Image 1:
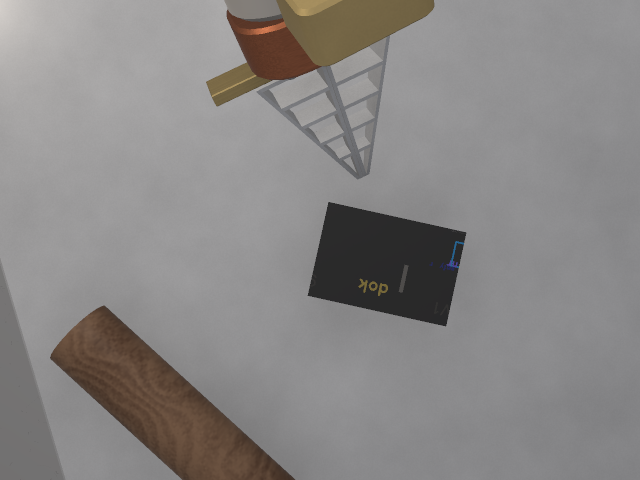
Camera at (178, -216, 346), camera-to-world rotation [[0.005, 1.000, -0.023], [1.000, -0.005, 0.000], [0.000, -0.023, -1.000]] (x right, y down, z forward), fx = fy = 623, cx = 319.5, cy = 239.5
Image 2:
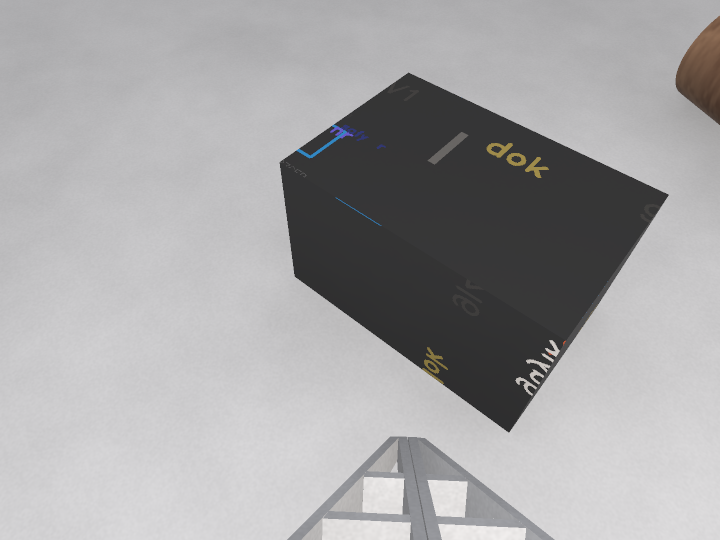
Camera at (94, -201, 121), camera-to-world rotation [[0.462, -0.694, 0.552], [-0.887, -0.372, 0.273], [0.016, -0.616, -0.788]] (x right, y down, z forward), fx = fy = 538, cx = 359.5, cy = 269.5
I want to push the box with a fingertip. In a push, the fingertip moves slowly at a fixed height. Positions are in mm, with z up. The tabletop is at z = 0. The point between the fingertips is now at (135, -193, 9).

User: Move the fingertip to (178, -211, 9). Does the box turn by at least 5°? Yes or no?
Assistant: Yes

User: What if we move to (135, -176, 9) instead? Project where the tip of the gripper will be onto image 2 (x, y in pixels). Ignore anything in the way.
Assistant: (335, 411)
